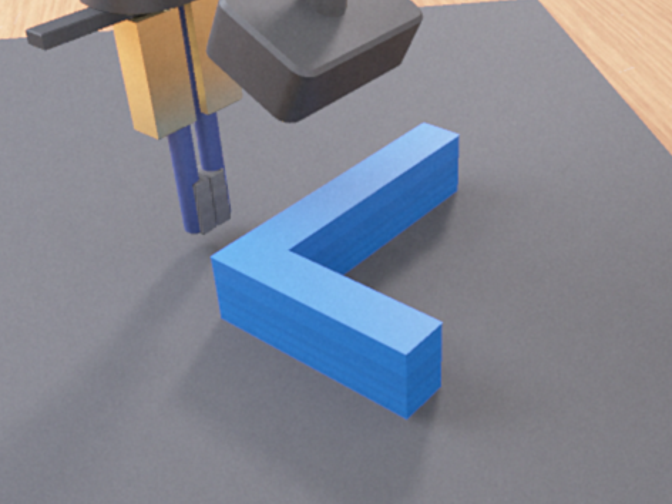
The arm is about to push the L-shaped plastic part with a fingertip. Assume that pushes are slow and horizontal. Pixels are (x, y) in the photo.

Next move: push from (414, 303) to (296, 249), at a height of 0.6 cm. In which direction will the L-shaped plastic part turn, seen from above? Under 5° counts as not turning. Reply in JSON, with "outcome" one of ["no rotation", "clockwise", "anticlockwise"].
{"outcome": "no rotation"}
